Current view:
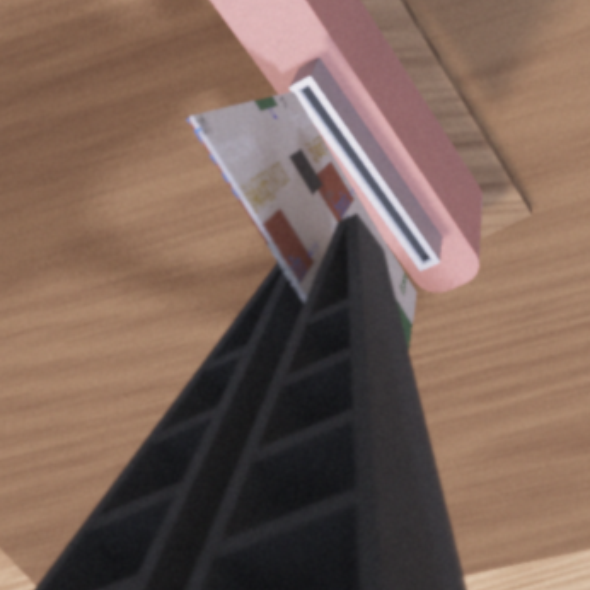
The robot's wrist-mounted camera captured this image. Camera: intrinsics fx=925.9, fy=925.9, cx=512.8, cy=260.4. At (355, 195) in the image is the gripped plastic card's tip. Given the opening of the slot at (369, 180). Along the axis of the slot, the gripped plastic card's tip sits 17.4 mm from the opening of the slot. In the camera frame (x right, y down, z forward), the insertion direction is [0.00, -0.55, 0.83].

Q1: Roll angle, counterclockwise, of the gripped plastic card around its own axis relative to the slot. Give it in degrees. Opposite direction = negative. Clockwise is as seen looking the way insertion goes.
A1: 0

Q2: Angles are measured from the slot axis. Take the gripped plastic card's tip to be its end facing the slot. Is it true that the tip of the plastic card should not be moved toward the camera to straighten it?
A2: No

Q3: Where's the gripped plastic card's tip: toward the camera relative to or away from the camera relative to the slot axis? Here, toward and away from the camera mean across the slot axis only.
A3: toward

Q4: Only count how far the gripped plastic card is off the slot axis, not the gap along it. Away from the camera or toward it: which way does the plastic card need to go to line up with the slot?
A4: away

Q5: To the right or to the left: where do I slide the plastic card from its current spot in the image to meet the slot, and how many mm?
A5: To the right, 2.0 mm
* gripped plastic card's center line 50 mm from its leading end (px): (328, 237)
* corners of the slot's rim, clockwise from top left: (301, 91), (308, 87), (429, 259), (422, 262)
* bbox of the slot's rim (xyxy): [301, 87, 429, 262]
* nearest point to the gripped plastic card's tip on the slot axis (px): (359, 215)
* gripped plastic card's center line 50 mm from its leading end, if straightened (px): (317, 328)
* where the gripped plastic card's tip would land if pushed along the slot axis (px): (365, 160)
